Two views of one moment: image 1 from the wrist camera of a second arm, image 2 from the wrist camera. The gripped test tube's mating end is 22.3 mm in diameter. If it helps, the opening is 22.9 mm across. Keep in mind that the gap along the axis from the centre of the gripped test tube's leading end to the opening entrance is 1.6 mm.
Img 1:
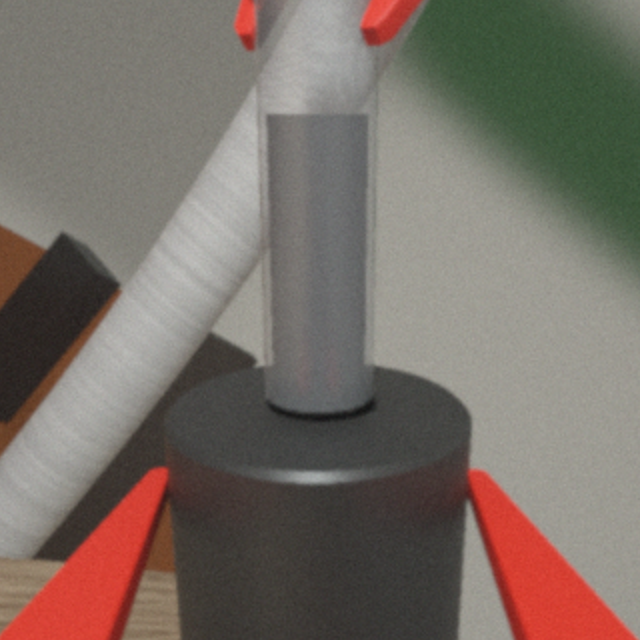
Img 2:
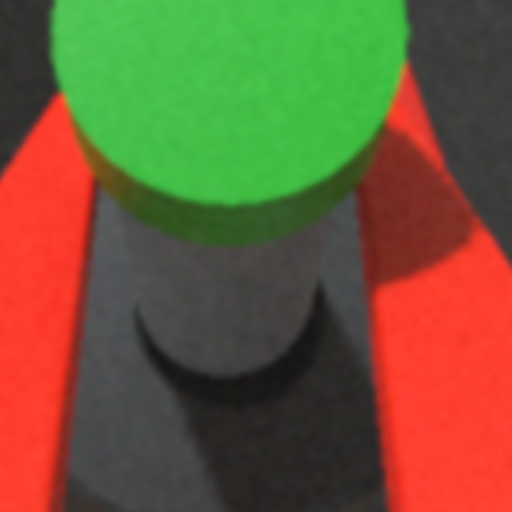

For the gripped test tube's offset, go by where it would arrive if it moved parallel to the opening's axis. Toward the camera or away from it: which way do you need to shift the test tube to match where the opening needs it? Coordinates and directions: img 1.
Away
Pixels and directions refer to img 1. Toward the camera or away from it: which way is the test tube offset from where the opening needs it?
Toward
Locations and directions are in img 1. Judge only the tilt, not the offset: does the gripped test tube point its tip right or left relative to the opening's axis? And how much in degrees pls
0°
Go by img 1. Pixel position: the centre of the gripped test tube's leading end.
[319, 397]
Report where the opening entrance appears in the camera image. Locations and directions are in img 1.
[322, 399]
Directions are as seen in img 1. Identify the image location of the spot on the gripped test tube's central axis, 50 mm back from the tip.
[317, 147]
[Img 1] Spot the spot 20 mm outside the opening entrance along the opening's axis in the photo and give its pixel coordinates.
[322, 307]
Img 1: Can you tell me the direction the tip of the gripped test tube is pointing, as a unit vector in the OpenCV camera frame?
[0.01, 0.95, 0.33]
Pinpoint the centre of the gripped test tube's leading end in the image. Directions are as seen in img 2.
[224, 285]
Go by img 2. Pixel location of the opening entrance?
[230, 310]
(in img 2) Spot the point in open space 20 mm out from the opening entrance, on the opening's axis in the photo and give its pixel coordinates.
[231, 278]
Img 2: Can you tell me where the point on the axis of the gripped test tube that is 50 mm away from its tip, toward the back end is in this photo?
[226, 190]
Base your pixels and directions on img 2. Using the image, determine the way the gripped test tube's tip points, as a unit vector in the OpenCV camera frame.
[-0.01, 0.40, 0.91]
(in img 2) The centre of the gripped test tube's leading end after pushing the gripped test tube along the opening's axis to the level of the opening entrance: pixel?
[224, 287]
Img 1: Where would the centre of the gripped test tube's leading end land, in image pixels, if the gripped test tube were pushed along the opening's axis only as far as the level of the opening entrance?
[319, 404]
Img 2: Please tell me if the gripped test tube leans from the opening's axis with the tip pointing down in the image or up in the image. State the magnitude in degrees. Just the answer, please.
Up, 1°
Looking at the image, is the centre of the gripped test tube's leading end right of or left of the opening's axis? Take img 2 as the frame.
Left
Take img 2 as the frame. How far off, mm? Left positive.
1 mm
